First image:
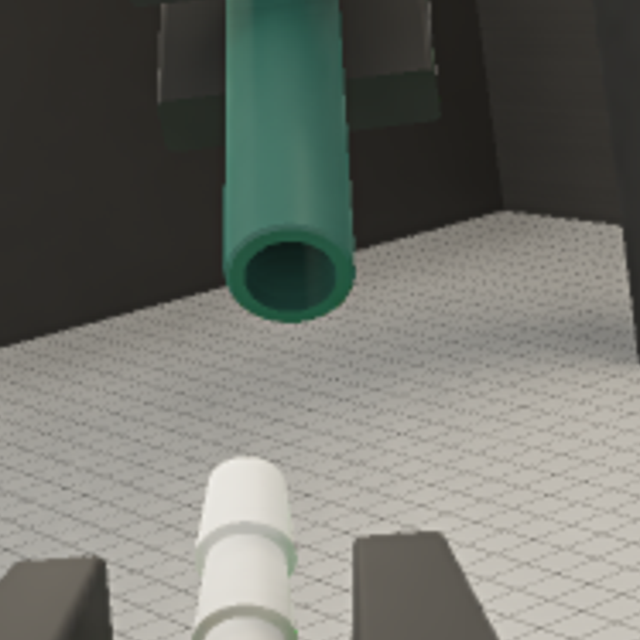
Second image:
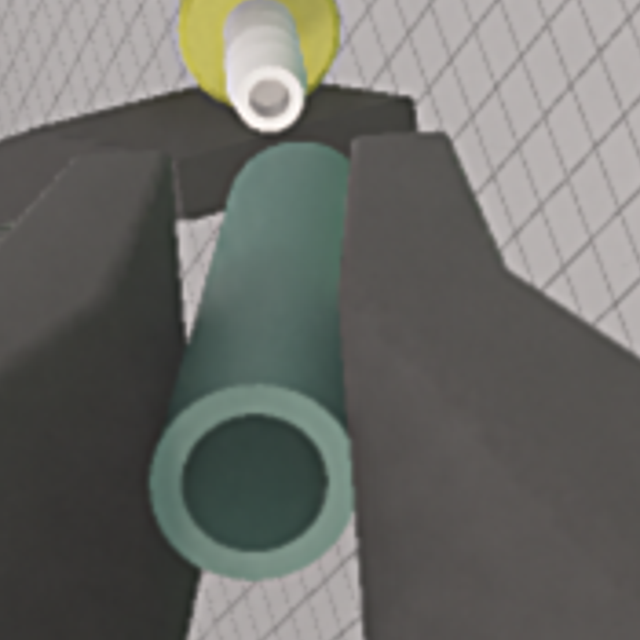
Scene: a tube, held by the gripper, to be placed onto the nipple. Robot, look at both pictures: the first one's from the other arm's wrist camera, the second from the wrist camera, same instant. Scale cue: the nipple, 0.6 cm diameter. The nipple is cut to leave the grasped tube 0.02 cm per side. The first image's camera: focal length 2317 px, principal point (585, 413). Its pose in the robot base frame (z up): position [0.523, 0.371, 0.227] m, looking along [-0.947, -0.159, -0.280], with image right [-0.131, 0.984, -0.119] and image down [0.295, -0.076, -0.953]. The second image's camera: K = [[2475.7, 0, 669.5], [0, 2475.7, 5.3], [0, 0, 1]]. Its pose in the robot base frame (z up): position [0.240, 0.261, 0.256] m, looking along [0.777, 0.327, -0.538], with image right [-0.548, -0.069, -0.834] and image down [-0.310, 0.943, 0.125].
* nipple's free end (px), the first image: (246, 486)
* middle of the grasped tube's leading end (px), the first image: (290, 277)
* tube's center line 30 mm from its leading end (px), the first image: (283, 35)
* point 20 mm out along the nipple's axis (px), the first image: (248, 297)
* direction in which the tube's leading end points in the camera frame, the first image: [0.11, 0.68, -0.72]
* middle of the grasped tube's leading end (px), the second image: (300, 210)
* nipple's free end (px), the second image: (269, 98)
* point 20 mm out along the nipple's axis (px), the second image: (278, 158)
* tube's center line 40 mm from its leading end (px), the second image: (265, 417)
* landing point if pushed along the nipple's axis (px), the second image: (287, 133)
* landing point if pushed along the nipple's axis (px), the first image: (293, 494)
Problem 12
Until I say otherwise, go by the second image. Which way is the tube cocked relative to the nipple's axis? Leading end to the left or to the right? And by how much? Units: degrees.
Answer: right, 4.6°
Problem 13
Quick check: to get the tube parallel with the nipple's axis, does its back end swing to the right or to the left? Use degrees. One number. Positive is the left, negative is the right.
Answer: -4.6
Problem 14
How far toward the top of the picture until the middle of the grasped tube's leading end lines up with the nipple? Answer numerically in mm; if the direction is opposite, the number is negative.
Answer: 2.6
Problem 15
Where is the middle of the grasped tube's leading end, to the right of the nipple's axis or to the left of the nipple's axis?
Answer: right
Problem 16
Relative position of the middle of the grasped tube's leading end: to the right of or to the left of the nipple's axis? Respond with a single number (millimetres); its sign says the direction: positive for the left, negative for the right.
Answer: -1.2
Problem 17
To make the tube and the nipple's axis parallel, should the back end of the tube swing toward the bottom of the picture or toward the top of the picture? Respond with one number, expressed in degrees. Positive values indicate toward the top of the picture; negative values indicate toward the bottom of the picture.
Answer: 0.3
